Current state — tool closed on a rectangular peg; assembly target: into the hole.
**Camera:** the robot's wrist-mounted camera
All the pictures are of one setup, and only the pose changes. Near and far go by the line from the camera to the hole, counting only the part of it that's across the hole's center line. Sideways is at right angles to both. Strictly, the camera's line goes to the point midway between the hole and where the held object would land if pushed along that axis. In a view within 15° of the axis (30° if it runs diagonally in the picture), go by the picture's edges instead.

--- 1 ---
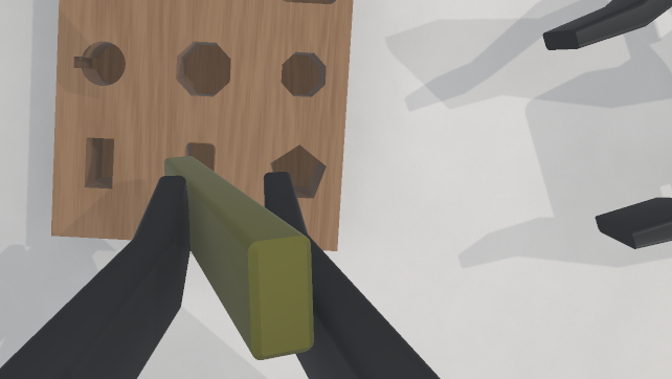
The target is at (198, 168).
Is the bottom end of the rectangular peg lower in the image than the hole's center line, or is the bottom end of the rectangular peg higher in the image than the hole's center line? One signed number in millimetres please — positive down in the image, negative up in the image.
0
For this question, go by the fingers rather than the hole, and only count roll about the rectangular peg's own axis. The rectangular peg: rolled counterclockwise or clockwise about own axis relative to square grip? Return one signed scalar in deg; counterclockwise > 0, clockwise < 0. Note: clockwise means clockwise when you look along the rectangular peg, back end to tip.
0.1
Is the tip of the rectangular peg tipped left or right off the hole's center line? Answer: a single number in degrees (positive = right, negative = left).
-17.1
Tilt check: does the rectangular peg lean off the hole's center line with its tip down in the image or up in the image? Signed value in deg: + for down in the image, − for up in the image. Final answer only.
1.0
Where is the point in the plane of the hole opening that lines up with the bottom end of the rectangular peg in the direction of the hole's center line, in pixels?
(190, 169)

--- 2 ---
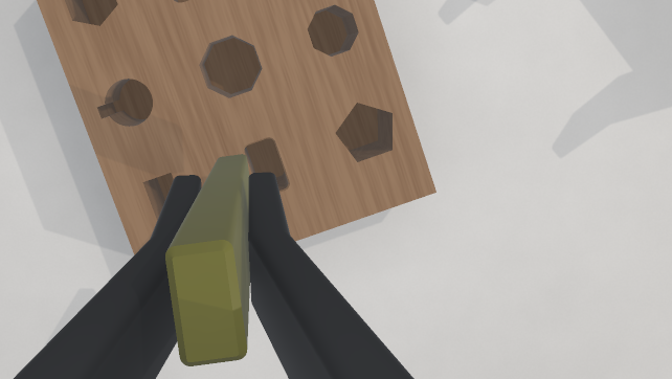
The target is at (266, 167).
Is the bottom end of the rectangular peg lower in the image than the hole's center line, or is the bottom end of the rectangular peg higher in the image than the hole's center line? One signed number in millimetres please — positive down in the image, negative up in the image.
2
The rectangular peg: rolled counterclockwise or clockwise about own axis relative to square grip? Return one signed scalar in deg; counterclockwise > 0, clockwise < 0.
5.7
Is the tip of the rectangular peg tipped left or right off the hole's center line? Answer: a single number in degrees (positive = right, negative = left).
1.0
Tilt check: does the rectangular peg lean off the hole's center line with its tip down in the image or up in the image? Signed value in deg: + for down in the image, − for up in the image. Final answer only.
2.9
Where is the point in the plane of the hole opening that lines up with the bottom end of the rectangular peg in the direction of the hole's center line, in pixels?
(236, 173)

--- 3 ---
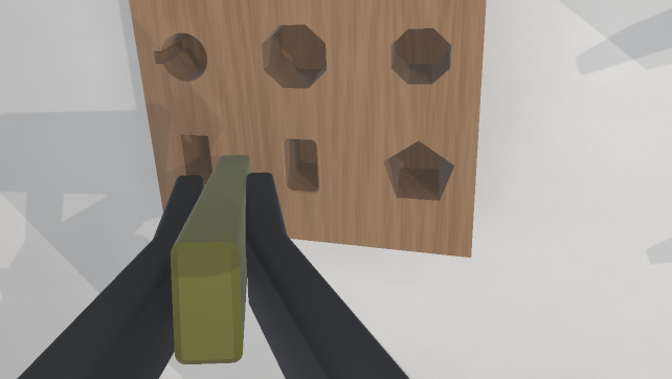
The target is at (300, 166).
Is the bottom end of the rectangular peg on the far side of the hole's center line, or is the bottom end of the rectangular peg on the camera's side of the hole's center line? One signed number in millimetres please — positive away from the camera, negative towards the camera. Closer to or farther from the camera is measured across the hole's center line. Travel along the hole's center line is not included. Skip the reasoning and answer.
12
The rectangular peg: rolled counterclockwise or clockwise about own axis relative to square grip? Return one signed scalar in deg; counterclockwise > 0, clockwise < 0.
0.0
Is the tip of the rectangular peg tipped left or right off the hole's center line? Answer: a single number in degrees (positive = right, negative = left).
-5.9
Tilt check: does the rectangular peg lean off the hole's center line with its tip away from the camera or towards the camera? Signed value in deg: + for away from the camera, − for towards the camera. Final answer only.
24.8
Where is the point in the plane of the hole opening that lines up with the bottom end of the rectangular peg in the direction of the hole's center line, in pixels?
(244, 168)

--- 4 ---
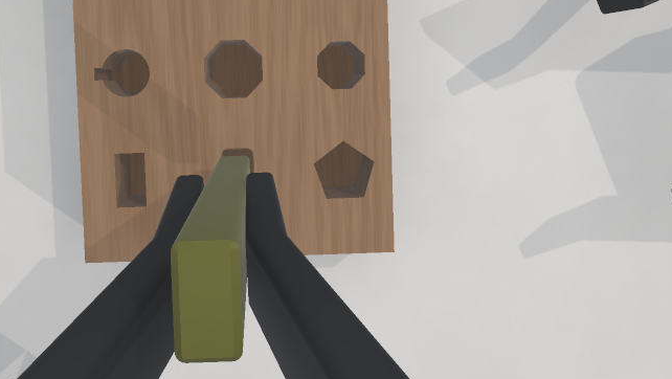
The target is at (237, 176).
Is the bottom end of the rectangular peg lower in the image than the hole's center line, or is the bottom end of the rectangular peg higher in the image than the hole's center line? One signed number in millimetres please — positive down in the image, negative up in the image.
0
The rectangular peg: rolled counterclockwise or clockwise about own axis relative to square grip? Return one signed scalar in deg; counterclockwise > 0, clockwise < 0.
0.0
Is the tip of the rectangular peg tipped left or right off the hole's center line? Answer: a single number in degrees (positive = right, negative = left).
0.0
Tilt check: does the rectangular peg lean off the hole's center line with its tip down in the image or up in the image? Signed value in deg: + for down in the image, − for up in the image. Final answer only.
0.1
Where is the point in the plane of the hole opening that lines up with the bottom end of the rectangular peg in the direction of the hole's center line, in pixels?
(236, 177)
